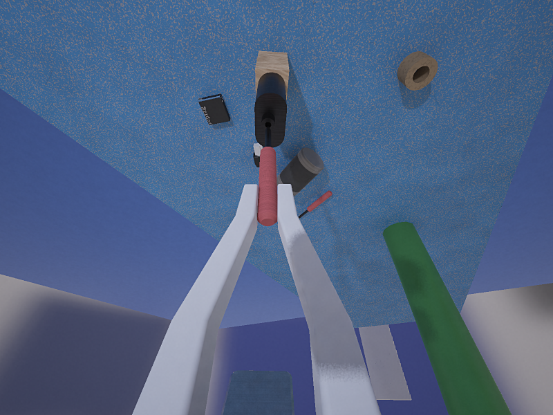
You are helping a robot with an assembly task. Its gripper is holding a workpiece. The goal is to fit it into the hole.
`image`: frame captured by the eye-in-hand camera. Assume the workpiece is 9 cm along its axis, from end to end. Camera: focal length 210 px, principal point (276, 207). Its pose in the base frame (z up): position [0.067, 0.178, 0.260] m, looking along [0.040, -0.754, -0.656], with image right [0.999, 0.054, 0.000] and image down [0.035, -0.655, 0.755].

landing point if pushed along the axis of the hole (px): (268, 125)
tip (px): (268, 126)
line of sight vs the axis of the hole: 28 deg
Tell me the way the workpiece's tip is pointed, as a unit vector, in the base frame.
[-0.02, 0.00, -1.00]
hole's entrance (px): (268, 124)
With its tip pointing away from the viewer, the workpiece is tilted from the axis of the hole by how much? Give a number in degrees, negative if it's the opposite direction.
0
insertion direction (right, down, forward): [0.00, -0.76, 0.66]
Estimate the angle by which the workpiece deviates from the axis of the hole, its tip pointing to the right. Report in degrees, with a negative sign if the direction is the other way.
-1
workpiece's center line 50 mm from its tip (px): (267, 168)
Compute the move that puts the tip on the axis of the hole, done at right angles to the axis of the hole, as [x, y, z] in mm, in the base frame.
[-0.1, 0.6, 0.0]
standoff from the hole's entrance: 1.3 mm
